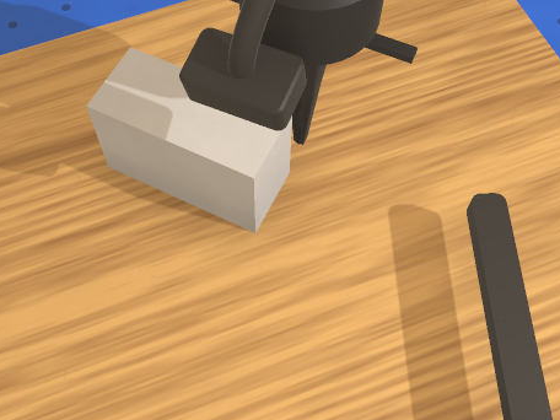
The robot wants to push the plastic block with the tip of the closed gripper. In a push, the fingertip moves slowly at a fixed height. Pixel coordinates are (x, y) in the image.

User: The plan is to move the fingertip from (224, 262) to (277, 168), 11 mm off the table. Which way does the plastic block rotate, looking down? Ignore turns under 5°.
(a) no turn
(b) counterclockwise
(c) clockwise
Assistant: b
